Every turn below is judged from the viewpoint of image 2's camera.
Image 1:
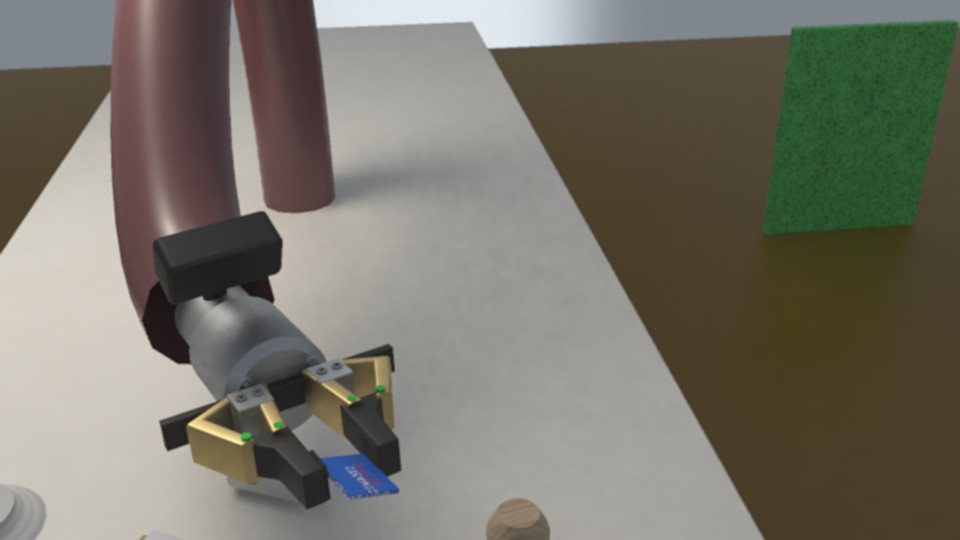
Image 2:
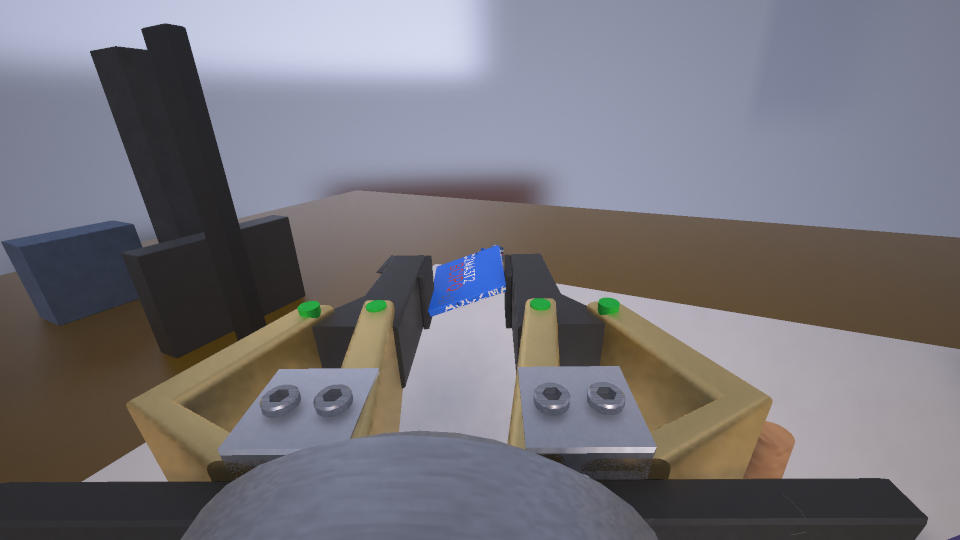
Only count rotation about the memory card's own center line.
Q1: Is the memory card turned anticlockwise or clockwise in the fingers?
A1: anticlockwise
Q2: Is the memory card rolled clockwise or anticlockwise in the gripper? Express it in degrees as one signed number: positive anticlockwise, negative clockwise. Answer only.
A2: +18.9
